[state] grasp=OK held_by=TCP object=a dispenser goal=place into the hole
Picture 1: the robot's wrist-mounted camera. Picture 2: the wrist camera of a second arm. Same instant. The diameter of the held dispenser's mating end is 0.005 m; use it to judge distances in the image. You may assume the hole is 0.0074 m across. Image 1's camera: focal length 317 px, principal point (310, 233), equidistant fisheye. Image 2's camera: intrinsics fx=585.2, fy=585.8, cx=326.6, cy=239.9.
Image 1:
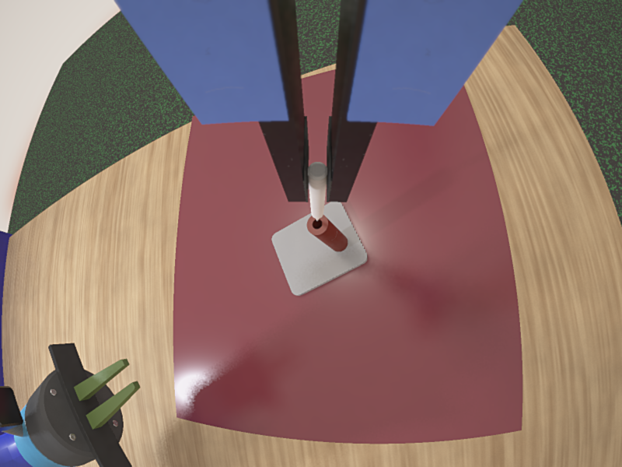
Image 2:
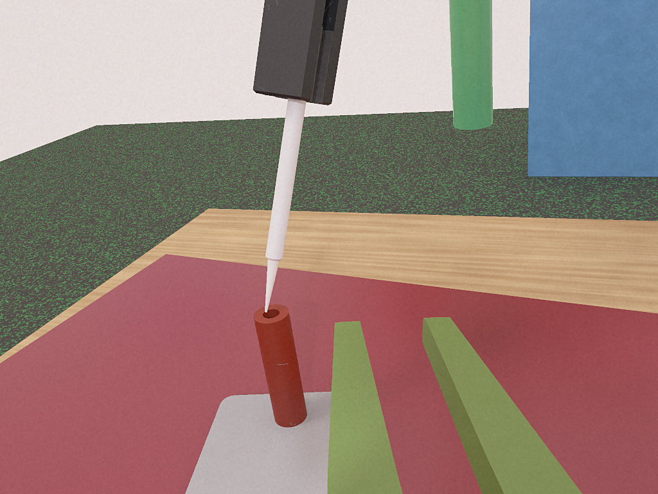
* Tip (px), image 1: (317, 220)
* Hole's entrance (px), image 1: (317, 224)
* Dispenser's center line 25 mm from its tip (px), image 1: (317, 212)
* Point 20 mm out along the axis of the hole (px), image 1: (306, 214)
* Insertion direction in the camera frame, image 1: [0.35, 0.26, 0.90]
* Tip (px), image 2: (266, 311)
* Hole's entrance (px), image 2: (271, 313)
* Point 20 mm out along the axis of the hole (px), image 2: (263, 272)
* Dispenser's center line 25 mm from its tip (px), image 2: (274, 256)
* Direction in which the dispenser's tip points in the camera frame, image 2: [-0.16, 0.97, 0.20]
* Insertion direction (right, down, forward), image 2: [0.13, 0.90, 0.41]
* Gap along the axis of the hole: 0.3 mm
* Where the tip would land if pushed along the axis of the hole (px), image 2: (266, 312)
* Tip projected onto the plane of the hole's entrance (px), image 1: (317, 220)

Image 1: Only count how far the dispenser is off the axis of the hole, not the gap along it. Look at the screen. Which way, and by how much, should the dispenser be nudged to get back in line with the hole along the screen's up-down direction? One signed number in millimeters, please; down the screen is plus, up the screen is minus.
+2.7 mm

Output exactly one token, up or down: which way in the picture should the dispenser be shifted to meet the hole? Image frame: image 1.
down

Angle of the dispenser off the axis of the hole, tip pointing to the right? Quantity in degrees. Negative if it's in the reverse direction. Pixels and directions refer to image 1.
-19

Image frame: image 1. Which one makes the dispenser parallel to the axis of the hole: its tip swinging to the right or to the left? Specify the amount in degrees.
19° right

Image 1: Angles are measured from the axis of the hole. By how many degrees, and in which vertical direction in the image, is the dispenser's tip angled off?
8° up

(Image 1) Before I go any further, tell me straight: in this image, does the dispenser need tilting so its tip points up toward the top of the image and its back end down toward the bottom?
No

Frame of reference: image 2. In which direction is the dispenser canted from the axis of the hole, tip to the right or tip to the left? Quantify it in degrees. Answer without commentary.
18° left

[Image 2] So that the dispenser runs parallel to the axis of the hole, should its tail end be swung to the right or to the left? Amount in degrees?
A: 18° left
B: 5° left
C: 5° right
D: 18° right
A

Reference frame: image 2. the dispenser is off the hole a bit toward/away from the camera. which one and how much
away, 1.9 mm
